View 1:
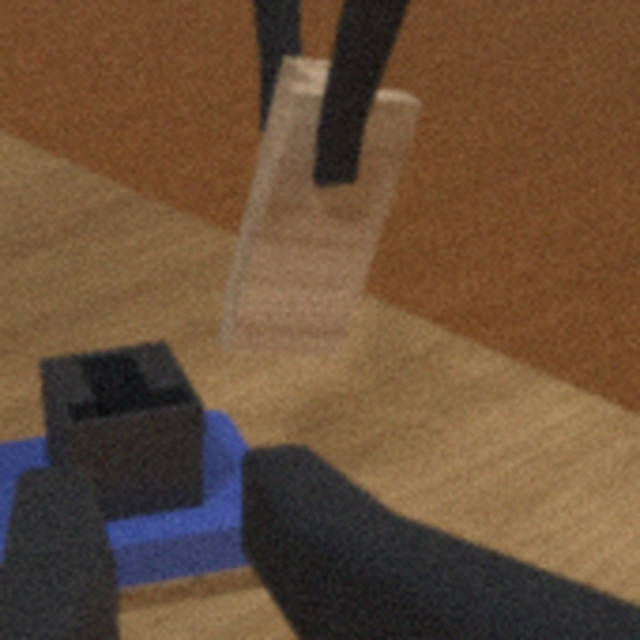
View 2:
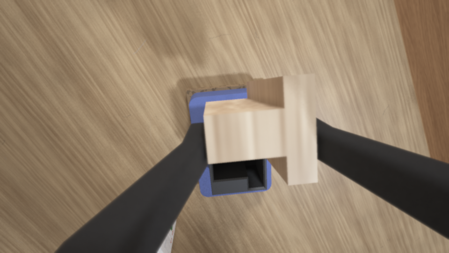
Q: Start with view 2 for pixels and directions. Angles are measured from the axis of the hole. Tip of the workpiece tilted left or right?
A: Left
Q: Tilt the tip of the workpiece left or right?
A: Right
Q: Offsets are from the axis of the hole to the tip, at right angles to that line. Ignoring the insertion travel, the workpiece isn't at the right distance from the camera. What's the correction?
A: Move it farther from the camera.
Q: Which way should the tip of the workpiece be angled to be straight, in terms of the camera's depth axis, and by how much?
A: Toward the camera, 11.2°
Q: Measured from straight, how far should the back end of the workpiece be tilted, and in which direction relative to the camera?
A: 11.2°, away from the camera
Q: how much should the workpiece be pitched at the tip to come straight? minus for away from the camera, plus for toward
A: +11.2°
